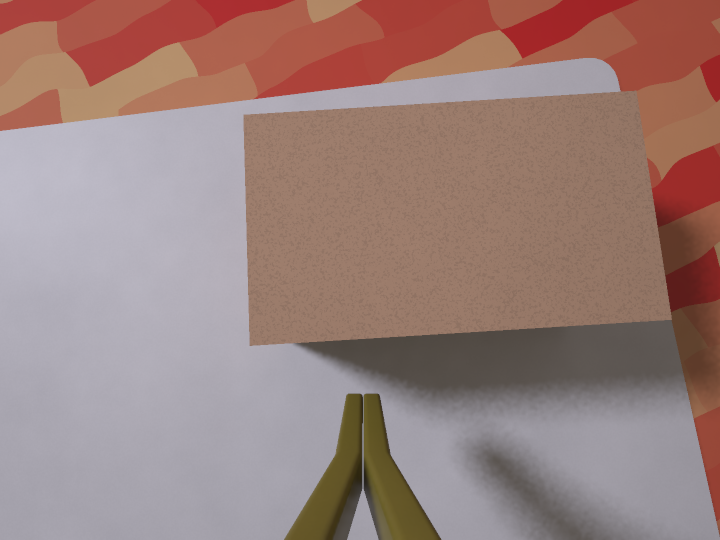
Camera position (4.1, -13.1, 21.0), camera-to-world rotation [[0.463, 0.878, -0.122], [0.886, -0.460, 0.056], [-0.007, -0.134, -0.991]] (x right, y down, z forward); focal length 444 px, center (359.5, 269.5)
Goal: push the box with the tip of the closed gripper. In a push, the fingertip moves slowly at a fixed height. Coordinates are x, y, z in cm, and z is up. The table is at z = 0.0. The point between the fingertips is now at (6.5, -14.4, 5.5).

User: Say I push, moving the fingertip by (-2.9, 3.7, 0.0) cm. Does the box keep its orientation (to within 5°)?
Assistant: Yes.

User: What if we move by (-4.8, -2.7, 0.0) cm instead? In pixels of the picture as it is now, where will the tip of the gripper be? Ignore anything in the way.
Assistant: (230, 321)

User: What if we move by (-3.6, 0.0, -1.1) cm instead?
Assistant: (318, 318)
